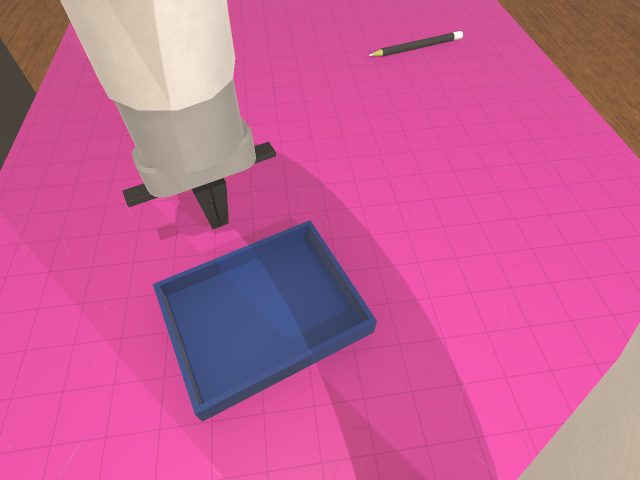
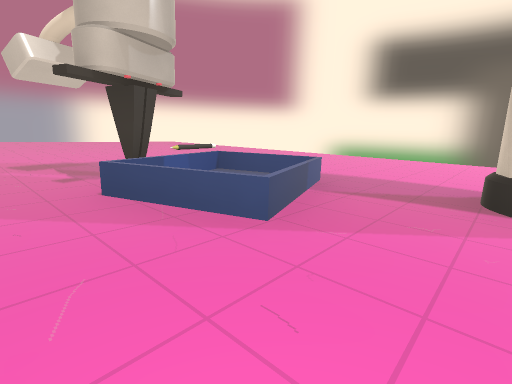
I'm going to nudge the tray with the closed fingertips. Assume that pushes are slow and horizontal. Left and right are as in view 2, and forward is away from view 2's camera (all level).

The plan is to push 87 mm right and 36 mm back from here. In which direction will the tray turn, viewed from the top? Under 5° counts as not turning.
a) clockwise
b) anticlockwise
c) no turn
c
